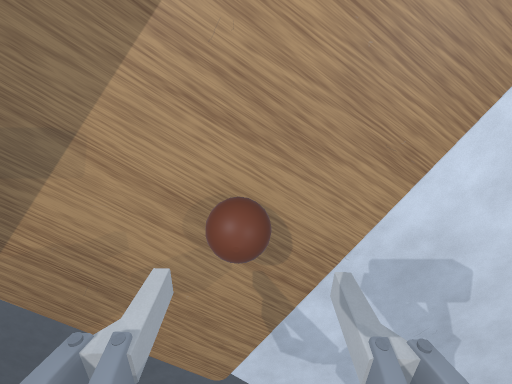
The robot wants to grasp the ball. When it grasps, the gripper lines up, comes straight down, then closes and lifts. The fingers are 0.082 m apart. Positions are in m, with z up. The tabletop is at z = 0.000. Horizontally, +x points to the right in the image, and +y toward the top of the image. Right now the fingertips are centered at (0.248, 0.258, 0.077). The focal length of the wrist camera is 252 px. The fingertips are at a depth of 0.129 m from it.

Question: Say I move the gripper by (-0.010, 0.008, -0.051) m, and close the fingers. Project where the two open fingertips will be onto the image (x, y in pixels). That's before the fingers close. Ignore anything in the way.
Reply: (178, 217) and (298, 220)

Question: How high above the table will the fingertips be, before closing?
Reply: 0.026 m

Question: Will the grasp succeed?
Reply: Yes.

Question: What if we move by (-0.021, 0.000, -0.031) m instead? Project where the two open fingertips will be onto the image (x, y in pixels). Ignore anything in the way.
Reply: (153, 245) and (285, 248)

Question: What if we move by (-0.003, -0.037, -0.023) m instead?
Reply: (186, 299) and (311, 301)

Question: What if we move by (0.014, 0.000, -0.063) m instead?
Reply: (217, 218) and (328, 221)

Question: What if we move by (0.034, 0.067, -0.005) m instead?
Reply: (235, 150) and (430, 155)

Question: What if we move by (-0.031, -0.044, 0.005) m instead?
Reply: (124, 348) and (269, 351)

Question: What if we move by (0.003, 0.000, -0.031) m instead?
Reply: (192, 244) and (323, 247)

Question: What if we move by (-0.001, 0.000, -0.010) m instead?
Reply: (175, 267) and (324, 270)
